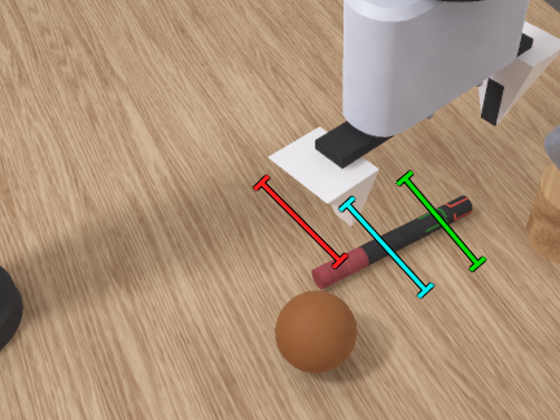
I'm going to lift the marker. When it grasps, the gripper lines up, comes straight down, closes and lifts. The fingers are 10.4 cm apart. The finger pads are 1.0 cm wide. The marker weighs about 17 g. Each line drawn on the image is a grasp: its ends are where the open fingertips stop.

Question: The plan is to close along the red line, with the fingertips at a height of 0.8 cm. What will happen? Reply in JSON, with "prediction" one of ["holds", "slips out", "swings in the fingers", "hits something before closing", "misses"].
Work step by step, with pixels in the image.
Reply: Open fingertips: [261, 182] and [339, 261]
Way in: a finger hits the marker at [338, 259].
Answer: {"prediction": "hits something before closing"}
